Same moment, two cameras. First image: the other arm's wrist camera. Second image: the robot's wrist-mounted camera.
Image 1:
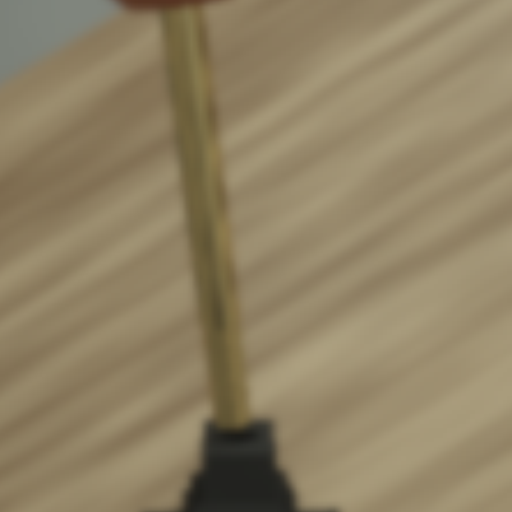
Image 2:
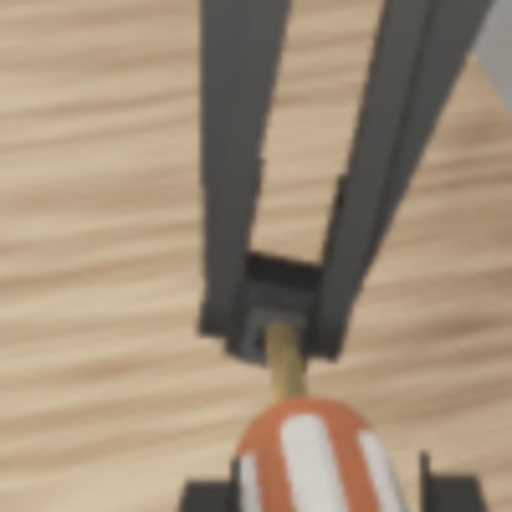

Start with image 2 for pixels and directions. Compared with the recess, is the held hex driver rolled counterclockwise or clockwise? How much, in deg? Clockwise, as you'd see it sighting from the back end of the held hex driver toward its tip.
Can't tell exactly from this view: probably between 1.0 degrees clockwise and 41.0 degrees counterclockwise. A closer look or another angle would help.
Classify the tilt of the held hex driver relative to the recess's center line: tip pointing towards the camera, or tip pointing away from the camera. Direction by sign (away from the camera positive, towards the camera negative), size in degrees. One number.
-1.7
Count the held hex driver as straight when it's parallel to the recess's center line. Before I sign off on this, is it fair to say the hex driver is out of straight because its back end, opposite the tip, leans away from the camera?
Yes
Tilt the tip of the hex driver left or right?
Right
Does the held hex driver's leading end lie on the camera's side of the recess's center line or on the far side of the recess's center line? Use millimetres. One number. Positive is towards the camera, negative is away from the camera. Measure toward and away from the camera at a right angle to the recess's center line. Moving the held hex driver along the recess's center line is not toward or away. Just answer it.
1.6
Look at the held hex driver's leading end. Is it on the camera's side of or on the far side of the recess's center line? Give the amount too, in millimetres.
1.6 mm to the camera's side
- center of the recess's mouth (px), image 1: x=238, y=432
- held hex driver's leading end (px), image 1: x=232, y=423
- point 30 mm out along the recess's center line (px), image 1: x=233, y=116
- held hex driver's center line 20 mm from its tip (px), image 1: x=207, y=216
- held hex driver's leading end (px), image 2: x=278, y=333
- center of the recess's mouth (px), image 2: x=271, y=341
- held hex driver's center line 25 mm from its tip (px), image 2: x=294, y=406
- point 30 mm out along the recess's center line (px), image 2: x=265, y=422
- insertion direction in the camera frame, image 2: [0.02, -0.37, 0.93]
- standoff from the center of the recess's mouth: 1.7 mm
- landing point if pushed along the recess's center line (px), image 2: x=278, y=329
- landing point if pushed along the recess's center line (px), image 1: x=233, y=439
